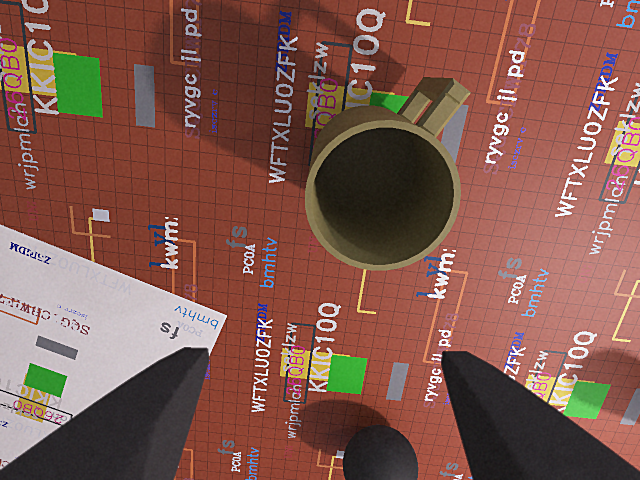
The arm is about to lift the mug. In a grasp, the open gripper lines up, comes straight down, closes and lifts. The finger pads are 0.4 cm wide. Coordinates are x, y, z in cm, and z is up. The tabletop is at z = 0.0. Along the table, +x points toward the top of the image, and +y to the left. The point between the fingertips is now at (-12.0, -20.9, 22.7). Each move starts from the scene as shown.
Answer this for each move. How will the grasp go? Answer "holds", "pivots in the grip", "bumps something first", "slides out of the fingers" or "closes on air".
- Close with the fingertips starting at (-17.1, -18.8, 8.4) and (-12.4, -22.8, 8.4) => holds
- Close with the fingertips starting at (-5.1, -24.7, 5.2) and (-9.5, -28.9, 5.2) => holds
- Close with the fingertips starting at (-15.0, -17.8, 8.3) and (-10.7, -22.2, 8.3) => holds
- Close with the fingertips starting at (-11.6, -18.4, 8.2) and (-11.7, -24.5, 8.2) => holds
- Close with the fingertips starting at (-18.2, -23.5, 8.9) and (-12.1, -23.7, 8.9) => holds
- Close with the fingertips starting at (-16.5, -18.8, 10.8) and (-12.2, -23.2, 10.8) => closes on air
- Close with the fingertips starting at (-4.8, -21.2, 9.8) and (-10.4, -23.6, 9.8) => holds
